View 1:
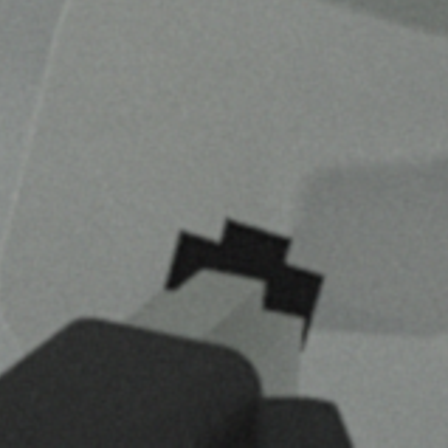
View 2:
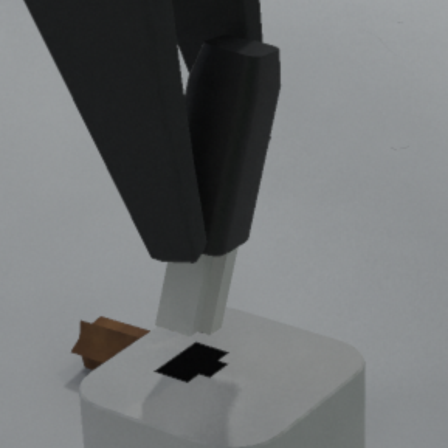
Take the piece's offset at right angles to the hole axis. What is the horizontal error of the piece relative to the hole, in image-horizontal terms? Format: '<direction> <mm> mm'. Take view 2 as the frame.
left 0.6 mm
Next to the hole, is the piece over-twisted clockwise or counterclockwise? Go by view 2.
counterclockwise
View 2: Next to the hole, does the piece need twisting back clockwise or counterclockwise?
clockwise
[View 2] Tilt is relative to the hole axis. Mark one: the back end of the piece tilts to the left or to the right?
right
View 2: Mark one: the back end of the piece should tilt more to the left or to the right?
left
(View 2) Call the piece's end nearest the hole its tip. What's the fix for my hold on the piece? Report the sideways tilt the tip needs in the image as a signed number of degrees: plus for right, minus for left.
14°
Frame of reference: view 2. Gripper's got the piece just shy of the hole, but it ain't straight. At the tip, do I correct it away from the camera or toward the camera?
Away
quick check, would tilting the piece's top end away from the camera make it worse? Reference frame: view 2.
yes
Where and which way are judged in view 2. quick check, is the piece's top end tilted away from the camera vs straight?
yes
